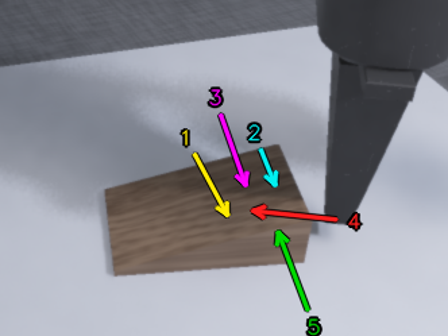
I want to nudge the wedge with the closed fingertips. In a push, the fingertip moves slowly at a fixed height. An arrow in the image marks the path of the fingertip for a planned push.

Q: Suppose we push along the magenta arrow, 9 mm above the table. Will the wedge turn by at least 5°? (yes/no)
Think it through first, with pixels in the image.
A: The push goes from (220, 115) to (245, 184).
In the image, it goes mostly down.
The center of mass is at (224, 211).
The push's line passes right of the center of mass.
Pushing down, right of the center of mass, turns it clockwise.
Answer: yes
